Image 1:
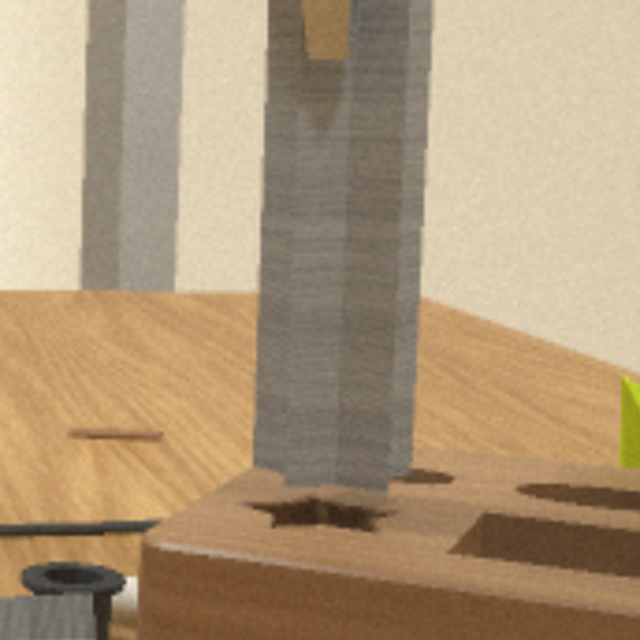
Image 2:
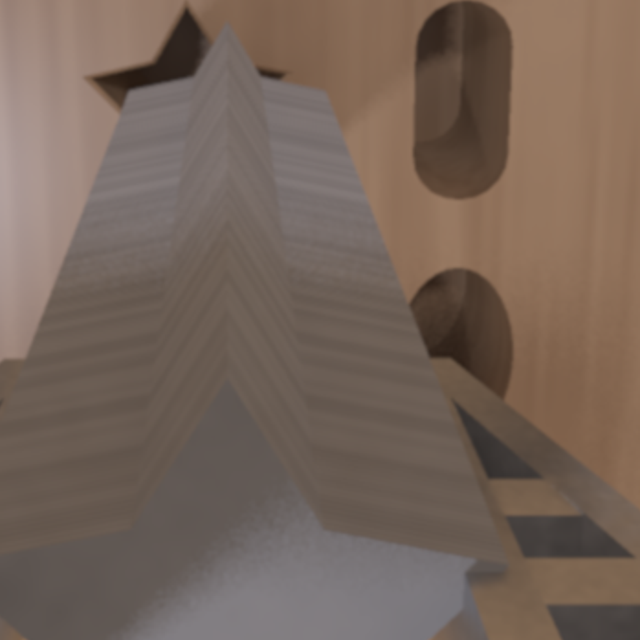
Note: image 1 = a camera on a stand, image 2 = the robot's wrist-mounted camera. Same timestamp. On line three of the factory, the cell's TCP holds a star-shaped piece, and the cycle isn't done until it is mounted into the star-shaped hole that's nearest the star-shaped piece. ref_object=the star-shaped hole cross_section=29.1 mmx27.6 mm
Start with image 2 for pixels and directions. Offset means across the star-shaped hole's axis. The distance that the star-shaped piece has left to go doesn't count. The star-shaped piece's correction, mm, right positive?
-6 mm

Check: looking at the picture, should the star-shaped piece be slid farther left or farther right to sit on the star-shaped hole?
Farther left

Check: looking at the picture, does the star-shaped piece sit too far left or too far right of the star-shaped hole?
Too far right
